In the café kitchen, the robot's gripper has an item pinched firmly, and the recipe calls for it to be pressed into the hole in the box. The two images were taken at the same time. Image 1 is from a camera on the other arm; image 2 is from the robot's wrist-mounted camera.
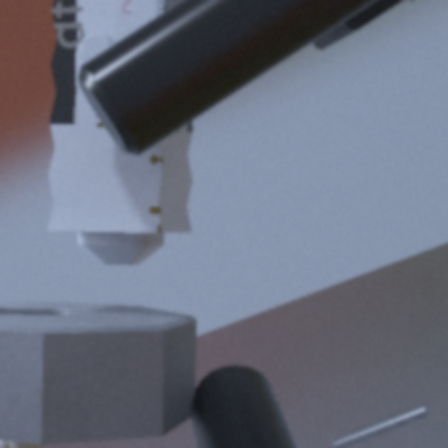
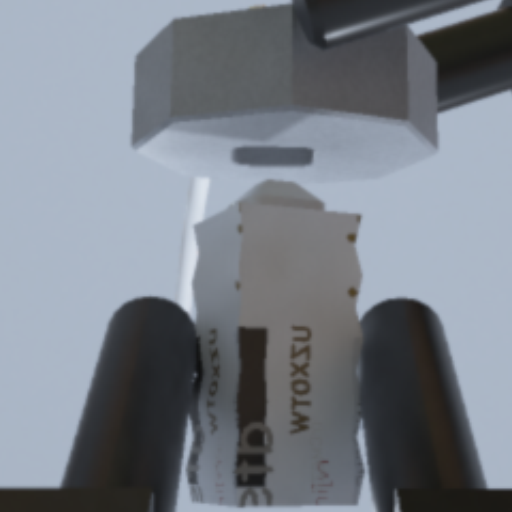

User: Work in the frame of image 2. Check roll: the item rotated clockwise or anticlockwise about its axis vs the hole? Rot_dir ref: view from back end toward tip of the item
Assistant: clockwise
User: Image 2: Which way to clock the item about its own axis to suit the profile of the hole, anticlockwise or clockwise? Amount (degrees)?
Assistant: anticlockwise, 22.4°
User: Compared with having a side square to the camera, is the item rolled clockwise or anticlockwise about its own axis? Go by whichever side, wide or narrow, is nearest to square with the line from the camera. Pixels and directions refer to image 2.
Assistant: clockwise
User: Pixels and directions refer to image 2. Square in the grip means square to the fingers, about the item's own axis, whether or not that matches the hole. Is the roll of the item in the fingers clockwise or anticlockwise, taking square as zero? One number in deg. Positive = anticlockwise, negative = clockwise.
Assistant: -23.9
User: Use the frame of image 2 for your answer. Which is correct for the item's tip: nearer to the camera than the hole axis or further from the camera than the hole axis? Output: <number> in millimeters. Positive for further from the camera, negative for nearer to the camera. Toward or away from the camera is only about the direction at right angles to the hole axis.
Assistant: -15.3
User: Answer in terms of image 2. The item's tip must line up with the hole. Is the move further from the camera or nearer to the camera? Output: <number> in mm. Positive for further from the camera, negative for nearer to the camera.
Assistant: 15.3
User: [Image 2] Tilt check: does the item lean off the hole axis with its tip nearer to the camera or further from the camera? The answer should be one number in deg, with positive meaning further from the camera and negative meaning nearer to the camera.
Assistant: 0.0
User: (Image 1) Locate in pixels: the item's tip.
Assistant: (121, 264)
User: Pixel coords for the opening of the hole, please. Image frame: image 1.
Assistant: (26, 311)
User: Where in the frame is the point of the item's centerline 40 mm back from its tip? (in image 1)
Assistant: (125, 21)
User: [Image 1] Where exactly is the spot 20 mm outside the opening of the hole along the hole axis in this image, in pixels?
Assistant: (29, 189)
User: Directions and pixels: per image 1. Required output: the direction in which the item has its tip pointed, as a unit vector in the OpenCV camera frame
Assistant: [-0.02, 1.00, -0.03]
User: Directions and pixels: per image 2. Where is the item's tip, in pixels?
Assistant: (275, 184)
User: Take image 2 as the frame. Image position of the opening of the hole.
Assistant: (273, 157)
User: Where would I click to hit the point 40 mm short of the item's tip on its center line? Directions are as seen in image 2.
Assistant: (273, 465)
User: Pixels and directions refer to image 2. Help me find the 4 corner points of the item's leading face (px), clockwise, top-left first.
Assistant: (253, 185), (266, 178), (298, 182), (284, 189)
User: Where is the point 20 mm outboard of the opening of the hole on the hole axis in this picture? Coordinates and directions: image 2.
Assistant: (271, 279)
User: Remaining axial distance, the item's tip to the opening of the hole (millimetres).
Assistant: 8.0 mm
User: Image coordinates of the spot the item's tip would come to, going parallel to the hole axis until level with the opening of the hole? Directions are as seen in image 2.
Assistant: (276, 132)
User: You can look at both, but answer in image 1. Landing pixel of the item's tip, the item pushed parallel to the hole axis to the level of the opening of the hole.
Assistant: (120, 313)
